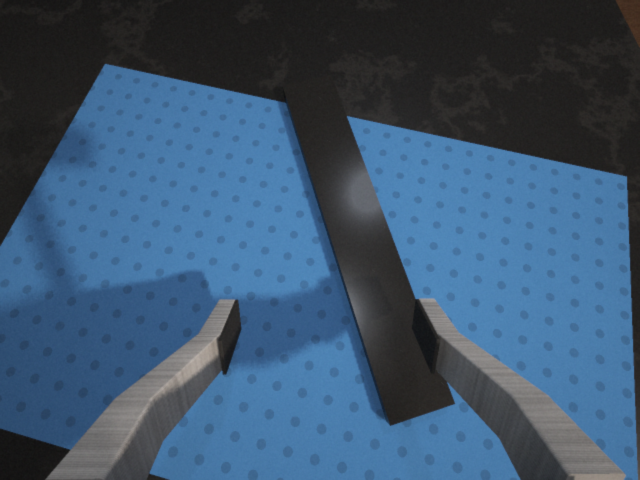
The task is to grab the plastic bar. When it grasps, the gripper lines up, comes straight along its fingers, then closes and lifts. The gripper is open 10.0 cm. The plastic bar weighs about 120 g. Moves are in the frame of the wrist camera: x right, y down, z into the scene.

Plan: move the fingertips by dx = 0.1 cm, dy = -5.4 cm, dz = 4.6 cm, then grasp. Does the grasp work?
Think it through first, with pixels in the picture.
Open fingertips: (257, 223) and (397, 223)
Their height above the table: 1.3 cm
Way in: clear.
The fingers overlap it by 0.7 cm from their tips.
Width at the pads: 4.4 cm
Once gripped, the pads press on it about 15° from head-on.
Weight: about 120 g
Center of mass: (354, 223)
The pads can hold that.
Answer: Yes.

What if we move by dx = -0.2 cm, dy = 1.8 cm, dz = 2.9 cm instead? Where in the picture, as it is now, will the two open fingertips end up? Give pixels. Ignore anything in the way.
(247, 330) and (397, 330)

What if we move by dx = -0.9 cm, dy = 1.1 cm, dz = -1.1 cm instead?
(218, 339) and (402, 337)

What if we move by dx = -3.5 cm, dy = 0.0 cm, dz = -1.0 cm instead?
(172, 318) and (355, 317)

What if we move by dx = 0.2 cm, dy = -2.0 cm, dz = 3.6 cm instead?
(256, 273) and (401, 272)

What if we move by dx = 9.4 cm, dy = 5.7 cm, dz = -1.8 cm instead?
(413, 432) and (604, 430)

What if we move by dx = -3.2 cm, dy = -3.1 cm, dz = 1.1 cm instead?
(191, 260) and (356, 259)

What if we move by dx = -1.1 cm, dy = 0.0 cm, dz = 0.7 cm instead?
(224, 311) and (391, 310)
